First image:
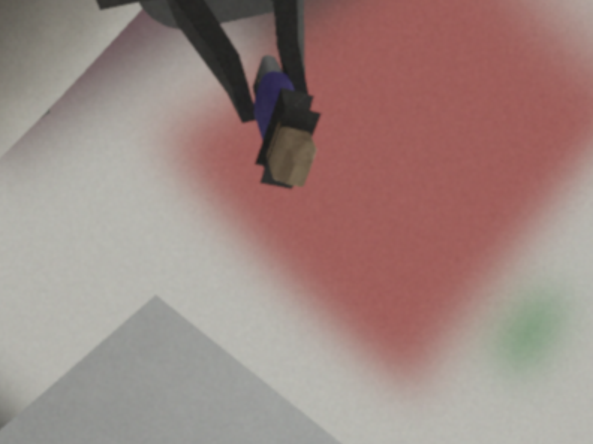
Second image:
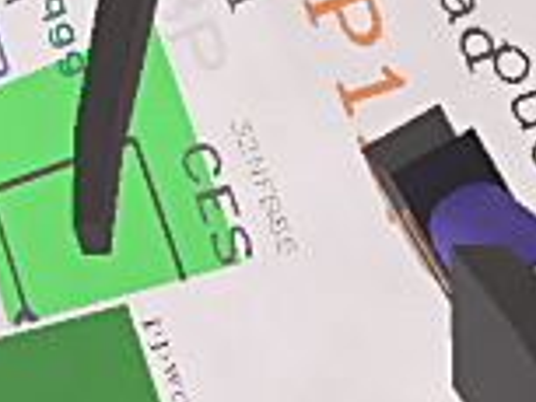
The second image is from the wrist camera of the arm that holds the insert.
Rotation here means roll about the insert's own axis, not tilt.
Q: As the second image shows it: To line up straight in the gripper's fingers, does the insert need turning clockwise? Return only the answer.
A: yes
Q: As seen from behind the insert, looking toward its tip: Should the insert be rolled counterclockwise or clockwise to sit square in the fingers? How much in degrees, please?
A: clockwise, 30°
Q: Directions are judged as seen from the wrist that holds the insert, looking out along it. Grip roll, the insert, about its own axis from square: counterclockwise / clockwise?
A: counterclockwise
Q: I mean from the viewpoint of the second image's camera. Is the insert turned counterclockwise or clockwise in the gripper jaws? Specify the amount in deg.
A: counterclockwise, 30°
